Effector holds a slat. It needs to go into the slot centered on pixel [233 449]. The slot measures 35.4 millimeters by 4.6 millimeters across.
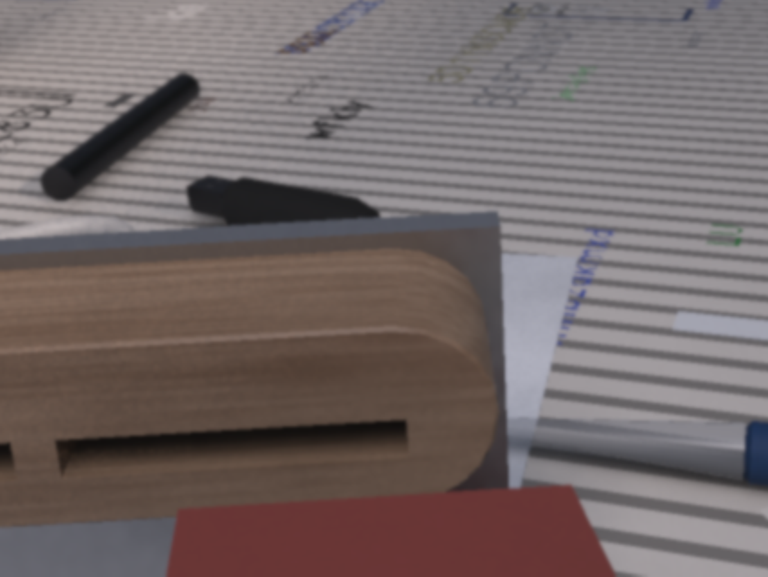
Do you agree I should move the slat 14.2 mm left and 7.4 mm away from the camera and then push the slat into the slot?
Not yet. Swing the slat's rear end 4° left and 10° away from the camera, pivoting on its leading end. Roll it 3° counterclockwise, as seen from its rear end. Then make that move, and guide it straight in.
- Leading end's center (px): (378, 512)
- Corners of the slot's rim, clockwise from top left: (54, 439), (406, 419), (409, 458), (61, 478)
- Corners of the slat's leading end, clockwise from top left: (178, 507), (571, 483), (570, 517), (179, 542)
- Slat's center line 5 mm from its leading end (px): (382, 541)
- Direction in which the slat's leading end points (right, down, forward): [-0.12, -0.19, 0.97]
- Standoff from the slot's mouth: 18.0 mm
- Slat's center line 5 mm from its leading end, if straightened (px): (377, 549)
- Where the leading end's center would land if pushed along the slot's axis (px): (381, 401)
